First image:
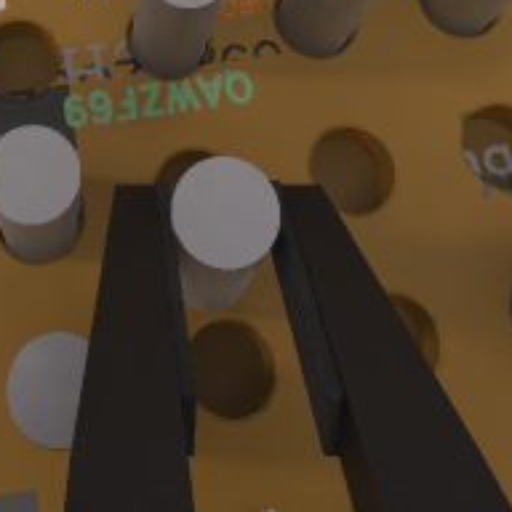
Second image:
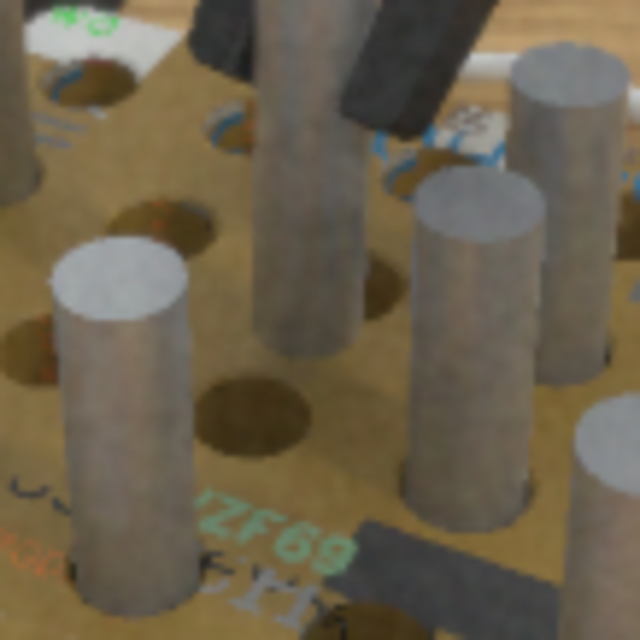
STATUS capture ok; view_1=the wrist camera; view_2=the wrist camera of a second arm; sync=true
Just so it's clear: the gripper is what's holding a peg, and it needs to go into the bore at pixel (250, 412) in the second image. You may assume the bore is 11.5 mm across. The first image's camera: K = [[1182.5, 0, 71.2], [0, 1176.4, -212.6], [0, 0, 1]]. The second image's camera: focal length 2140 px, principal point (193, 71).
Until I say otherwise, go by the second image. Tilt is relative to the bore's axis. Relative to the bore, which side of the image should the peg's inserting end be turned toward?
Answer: Right
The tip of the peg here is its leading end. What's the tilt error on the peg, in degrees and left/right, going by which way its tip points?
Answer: 2° left
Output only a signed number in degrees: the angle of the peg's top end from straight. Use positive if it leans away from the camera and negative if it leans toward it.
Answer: -3
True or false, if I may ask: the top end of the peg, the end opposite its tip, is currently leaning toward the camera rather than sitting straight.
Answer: True
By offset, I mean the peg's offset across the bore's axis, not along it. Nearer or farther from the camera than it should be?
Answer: farther
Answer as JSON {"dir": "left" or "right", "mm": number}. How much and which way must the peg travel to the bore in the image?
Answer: {"dir": "left", "mm": 5.4}
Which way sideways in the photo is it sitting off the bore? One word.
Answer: right
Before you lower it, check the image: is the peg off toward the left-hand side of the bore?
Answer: No
